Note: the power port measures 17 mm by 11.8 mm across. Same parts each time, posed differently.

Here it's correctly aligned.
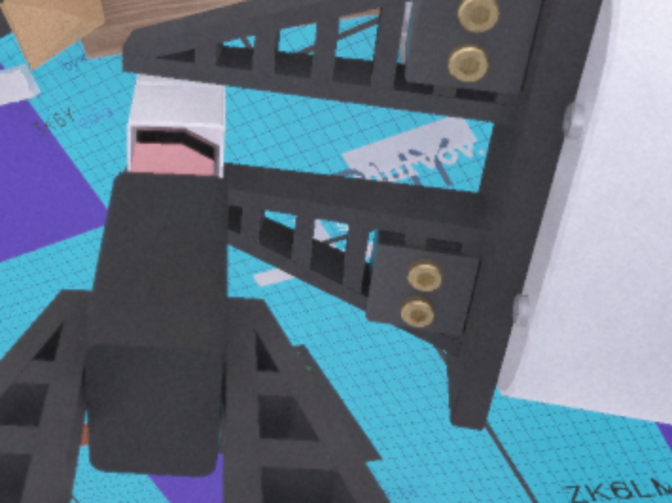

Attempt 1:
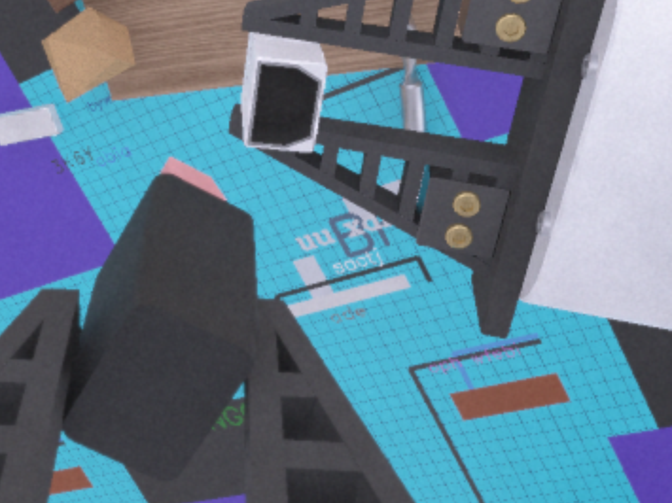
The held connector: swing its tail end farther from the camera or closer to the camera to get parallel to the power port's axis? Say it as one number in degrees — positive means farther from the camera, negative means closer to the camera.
3.2
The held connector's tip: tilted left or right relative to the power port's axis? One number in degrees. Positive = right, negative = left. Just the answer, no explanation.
0.7
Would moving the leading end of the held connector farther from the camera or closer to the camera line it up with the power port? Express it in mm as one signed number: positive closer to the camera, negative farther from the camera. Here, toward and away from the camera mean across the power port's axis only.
-2.9
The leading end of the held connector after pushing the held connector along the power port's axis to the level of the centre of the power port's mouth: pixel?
[187, 98]
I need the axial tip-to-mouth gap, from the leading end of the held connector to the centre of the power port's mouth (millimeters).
46.5

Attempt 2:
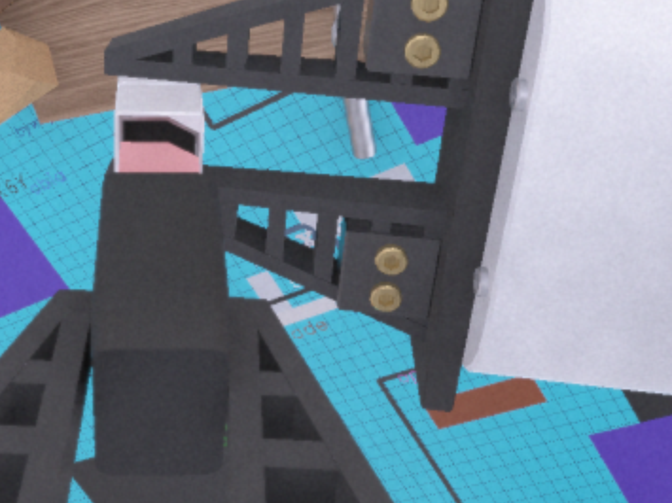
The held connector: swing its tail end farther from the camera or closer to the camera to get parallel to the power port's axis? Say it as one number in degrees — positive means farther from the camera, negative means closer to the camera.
-6.8
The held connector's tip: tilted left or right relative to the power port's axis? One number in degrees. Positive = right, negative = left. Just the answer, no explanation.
0.1
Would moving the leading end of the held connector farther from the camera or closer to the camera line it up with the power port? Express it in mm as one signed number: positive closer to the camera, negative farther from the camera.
-2.9
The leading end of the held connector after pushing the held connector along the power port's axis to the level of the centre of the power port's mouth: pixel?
[158, 151]
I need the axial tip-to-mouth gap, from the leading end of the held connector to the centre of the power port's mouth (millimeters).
12.3

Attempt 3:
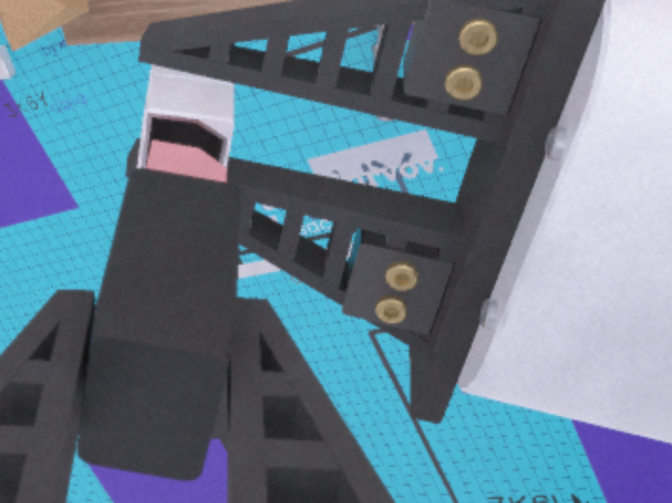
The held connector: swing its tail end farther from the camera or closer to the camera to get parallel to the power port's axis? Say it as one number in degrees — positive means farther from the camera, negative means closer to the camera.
0.3
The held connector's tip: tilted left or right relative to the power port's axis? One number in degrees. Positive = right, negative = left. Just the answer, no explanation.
2.4
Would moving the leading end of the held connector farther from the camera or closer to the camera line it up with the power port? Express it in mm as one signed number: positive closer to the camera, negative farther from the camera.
-3.0
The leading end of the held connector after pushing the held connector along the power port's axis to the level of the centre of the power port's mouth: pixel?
[185, 150]
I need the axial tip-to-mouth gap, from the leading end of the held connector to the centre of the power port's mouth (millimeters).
11.8

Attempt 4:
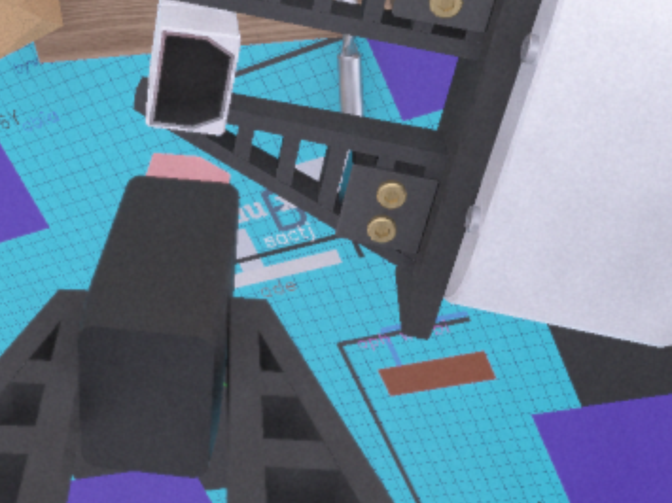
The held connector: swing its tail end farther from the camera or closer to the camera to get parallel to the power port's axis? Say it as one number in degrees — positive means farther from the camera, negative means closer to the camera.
1.1
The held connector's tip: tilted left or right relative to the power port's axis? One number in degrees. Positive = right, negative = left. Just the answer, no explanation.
7.6
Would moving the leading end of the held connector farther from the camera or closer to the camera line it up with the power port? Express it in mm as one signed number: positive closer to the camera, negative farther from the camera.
6.9
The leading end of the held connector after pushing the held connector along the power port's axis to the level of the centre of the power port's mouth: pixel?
[188, 117]
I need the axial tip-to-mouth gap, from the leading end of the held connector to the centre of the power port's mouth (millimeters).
29.3

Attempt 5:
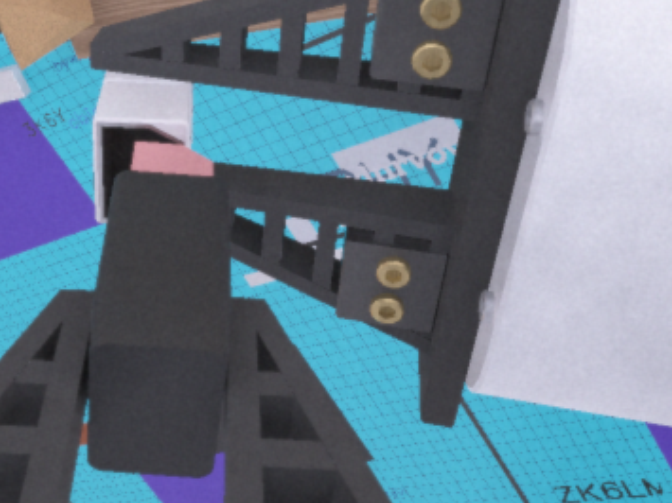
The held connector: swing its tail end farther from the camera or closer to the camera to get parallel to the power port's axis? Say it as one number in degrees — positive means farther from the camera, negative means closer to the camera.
-0.2
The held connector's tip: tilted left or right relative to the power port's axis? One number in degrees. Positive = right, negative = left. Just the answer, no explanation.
-0.7
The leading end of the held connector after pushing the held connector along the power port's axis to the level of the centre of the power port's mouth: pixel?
[172, 176]
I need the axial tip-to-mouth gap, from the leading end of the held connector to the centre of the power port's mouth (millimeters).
3.6
